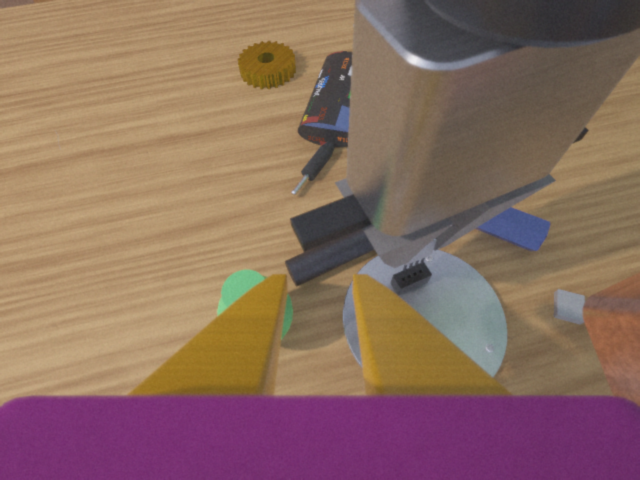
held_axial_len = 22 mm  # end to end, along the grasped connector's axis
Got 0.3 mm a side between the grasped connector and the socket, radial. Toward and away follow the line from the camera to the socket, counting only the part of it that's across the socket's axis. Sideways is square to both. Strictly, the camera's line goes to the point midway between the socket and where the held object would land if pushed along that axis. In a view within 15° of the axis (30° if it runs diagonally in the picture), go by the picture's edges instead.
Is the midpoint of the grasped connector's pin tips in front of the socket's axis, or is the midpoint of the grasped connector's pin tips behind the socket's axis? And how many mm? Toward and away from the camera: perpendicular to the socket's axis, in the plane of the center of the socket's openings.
Behind, 0.7 mm

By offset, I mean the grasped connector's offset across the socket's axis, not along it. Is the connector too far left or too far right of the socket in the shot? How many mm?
Left, 1.3 mm

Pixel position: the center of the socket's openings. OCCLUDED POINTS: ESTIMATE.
(412, 274)

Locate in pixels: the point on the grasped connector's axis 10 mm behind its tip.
(416, 255)

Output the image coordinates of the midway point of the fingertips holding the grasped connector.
(416, 250)

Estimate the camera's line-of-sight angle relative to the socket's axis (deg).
27°

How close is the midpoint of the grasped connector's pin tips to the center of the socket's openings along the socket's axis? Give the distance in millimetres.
7.2 mm

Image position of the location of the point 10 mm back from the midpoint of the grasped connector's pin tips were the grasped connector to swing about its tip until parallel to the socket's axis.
(416, 257)

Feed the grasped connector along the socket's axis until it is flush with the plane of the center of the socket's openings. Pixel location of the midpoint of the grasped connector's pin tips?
(410, 272)
